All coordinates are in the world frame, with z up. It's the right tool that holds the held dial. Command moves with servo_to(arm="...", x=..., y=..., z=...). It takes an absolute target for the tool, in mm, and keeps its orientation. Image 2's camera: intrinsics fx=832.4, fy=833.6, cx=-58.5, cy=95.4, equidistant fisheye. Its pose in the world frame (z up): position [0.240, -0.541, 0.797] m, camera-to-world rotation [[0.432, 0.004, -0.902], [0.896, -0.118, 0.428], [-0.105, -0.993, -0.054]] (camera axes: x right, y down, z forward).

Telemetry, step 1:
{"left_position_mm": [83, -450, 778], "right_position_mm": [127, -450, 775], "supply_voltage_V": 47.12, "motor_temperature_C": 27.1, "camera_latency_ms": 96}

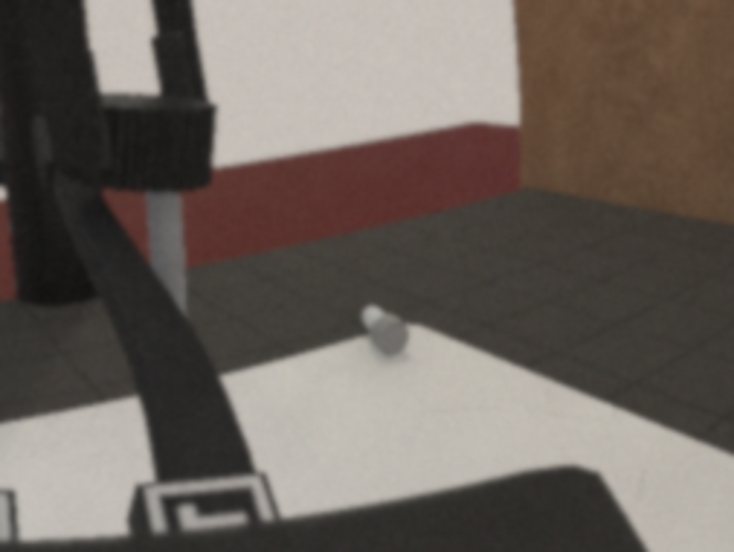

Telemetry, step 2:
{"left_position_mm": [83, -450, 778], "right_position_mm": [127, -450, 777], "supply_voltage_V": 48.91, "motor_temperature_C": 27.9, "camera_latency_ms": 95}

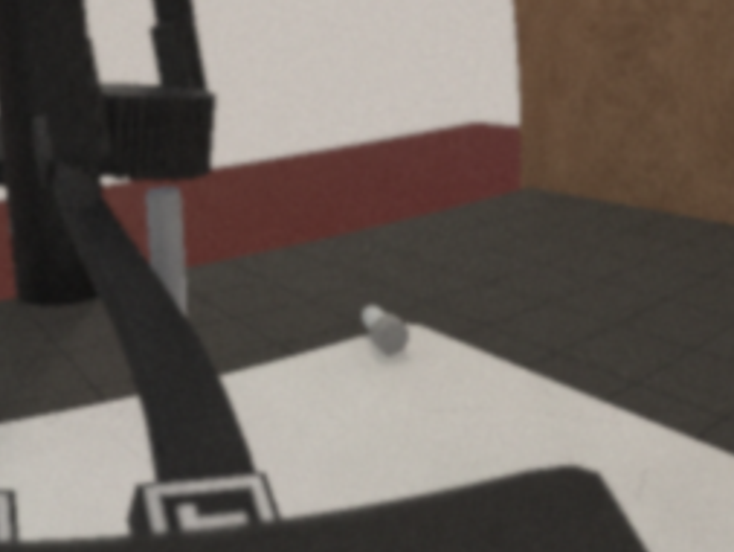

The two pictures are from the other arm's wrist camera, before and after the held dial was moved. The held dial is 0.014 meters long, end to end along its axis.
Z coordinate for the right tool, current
777 mm

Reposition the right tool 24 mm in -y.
servo_to(arm="right", x=127, y=-474, z=777)

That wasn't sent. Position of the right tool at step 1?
[127, -450, 775]
